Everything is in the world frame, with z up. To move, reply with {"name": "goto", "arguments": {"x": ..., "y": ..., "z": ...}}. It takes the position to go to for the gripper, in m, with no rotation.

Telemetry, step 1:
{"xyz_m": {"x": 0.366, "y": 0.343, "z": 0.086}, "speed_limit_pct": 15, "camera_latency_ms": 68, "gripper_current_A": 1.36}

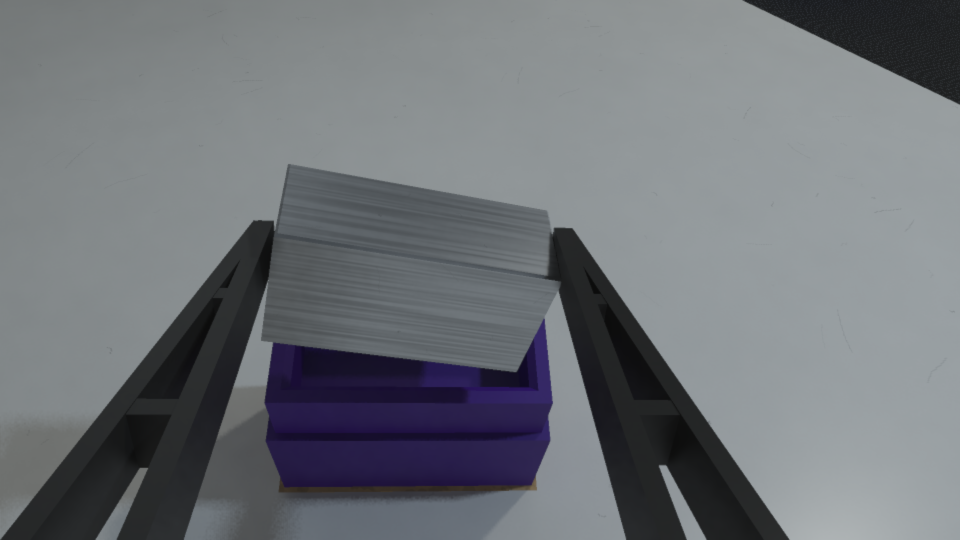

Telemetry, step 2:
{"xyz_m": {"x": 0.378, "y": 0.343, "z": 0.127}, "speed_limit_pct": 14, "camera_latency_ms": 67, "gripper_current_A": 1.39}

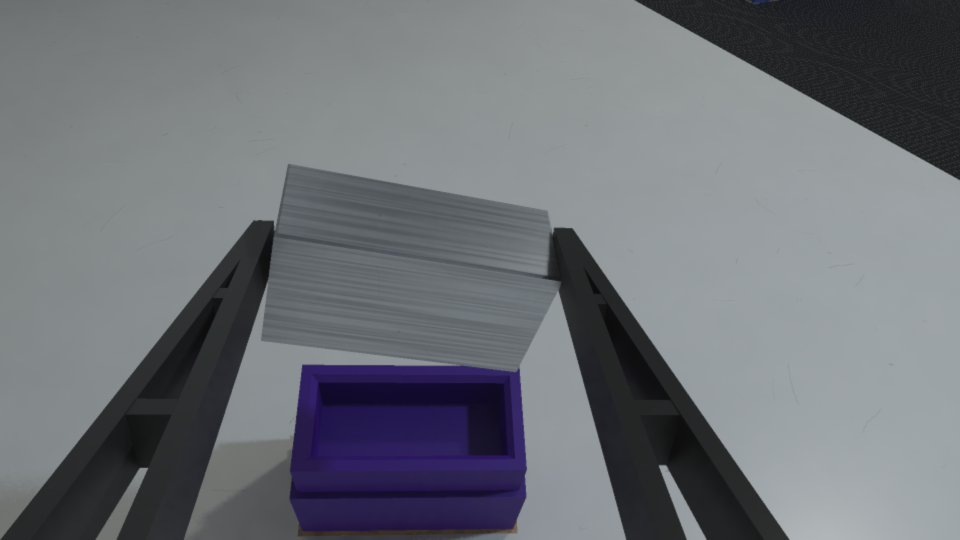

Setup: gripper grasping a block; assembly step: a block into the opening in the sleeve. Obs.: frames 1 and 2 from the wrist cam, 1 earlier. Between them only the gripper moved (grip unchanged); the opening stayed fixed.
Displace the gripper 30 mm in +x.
{"name": "goto", "arguments": {"x": 0.408, "y": 0.343, "z": 0.127}}

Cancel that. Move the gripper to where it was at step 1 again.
{"name": "goto", "arguments": {"x": 0.366, "y": 0.343, "z": 0.086}}
